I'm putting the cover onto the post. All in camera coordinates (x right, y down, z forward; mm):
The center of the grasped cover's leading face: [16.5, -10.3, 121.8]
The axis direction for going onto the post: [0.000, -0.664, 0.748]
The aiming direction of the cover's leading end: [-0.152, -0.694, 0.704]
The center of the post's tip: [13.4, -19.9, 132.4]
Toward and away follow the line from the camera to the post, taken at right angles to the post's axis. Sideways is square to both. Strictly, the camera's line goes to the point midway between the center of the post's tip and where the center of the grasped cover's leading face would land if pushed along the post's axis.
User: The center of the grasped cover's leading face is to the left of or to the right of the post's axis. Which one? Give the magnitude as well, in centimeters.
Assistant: 0.3 cm right
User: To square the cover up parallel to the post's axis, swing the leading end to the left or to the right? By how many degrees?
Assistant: 8 deg right
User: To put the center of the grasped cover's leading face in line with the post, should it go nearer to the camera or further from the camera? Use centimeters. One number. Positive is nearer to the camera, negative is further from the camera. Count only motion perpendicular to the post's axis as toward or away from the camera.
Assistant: 0.1
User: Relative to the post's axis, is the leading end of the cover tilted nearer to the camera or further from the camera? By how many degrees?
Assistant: 5 deg nearer
